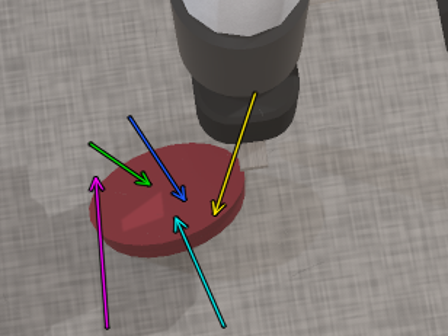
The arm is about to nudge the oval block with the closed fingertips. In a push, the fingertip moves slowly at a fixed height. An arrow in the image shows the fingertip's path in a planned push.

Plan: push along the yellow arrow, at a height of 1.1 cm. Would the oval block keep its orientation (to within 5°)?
No
